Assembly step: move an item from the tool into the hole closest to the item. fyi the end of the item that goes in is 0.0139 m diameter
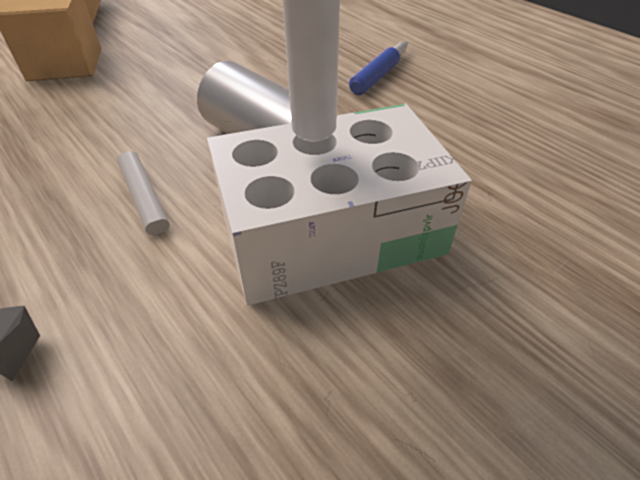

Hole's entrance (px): [314, 141]
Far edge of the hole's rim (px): [314, 129]
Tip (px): [314, 128]
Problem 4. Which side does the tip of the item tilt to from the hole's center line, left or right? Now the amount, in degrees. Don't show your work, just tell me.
Right, 1 degree
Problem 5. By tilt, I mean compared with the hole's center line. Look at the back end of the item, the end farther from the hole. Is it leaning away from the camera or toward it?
Toward it
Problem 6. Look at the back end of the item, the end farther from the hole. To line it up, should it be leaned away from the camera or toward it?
Away
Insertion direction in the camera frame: [0.00, 0.68, 0.73]
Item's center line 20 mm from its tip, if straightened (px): [313, 65]
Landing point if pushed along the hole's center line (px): [314, 154]
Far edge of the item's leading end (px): [313, 115]
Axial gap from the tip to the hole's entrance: 10 mm
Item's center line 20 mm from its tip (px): [312, 69]
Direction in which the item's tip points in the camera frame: [0.00, 0.60, 0.80]
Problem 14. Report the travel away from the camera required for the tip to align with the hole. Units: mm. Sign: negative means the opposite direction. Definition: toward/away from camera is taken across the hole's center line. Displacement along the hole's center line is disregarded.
7
